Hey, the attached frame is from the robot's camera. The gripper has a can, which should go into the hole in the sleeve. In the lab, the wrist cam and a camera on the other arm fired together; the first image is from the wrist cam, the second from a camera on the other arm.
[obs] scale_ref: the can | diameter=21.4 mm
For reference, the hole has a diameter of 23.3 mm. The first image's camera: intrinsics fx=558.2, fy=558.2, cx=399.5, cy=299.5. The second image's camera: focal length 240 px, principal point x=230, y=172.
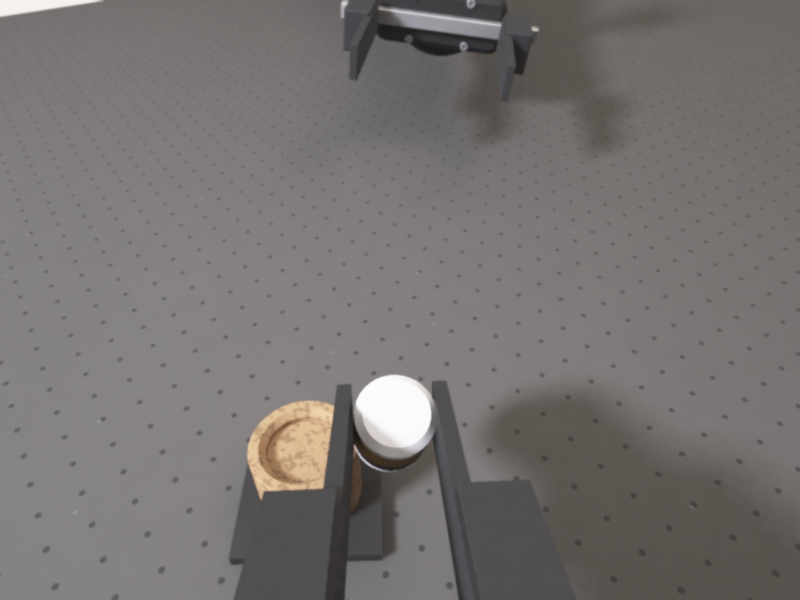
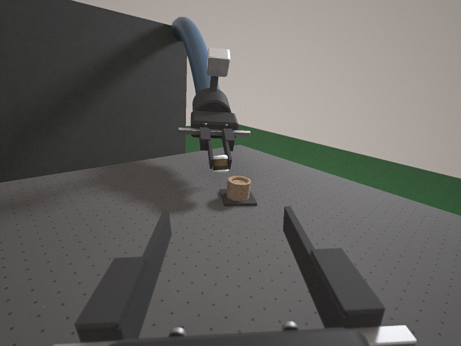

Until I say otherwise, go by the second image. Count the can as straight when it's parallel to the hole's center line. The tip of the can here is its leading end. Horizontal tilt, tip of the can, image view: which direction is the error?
Right
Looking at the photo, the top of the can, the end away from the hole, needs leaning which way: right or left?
right
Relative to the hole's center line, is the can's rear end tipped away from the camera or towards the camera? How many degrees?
Away, 20°
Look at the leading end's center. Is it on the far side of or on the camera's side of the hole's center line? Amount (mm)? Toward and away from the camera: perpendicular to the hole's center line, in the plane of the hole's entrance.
Camera's side, 1 mm
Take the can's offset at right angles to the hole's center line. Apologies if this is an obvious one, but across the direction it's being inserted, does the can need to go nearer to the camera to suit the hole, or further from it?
further
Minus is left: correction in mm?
27 mm
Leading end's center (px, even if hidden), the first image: x=389, y=435
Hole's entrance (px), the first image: x=303, y=444
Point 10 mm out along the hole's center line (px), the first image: x=298, y=424
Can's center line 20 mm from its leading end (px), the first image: x=395, y=417
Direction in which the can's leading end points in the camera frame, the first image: [-0.09, 0.45, 0.89]
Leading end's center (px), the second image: x=221, y=172
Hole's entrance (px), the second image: x=239, y=180
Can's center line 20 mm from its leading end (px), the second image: x=220, y=158
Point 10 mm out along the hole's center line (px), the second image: x=240, y=173
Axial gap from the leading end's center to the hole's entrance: 9 mm
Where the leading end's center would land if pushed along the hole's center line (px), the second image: x=220, y=178
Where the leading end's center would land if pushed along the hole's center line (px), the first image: x=389, y=453
